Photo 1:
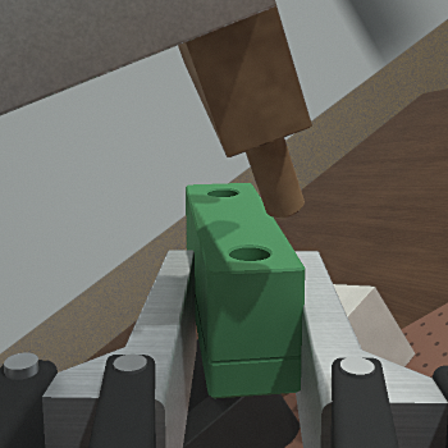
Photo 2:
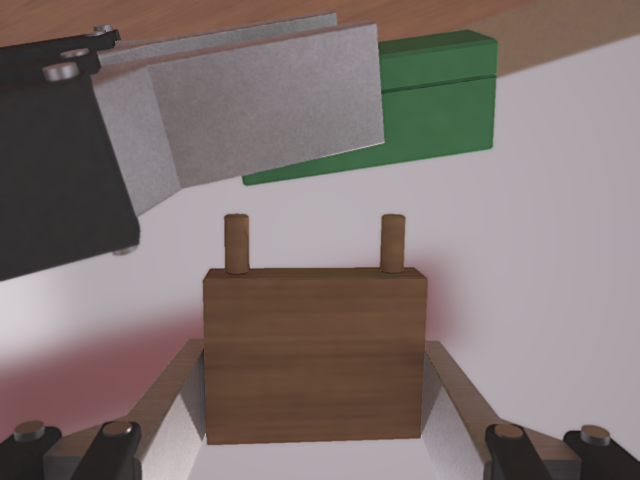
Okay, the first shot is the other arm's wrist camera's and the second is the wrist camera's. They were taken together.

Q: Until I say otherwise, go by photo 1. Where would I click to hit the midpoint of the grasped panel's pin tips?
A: [259, 162]
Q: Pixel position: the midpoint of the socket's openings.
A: [234, 218]
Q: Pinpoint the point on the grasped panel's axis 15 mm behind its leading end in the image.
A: [235, 91]
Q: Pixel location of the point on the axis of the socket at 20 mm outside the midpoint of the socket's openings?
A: [234, 125]
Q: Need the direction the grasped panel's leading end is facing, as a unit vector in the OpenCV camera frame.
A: [0.31, 0.87, 0.37]
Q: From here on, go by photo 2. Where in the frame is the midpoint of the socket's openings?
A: [363, 155]
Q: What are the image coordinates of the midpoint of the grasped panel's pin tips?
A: [315, 214]
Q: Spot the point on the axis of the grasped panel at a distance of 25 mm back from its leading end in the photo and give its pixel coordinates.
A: [314, 308]
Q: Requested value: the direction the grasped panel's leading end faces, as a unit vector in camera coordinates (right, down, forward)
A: [0.01, -0.99, -0.16]
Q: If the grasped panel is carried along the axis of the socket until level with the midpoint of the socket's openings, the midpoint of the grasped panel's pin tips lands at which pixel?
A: [308, 159]
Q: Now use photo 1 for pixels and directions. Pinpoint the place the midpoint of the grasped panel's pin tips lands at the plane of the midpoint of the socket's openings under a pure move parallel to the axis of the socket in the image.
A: [259, 238]
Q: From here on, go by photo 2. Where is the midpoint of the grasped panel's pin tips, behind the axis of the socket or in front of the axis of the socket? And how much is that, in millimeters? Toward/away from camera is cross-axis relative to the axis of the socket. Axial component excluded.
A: 1.7 mm behind
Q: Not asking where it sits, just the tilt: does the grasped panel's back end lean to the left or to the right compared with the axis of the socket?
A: Left
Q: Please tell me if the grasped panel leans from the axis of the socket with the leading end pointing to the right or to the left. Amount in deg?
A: 7° right
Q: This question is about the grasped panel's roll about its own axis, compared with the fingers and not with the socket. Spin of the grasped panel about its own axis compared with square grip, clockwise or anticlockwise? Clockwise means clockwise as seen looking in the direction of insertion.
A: Clockwise
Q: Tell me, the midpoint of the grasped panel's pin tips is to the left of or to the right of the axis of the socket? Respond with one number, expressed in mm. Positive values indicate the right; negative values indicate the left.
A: -13.2
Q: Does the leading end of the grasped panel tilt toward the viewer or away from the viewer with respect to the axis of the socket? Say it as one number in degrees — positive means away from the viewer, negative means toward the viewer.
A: 20
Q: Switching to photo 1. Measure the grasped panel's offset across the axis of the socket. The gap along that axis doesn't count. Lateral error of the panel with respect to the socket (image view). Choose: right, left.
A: Right
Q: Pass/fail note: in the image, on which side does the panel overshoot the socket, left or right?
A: Right
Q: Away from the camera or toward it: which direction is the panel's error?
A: Toward the camera.
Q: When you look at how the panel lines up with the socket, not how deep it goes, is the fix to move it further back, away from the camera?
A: Yes
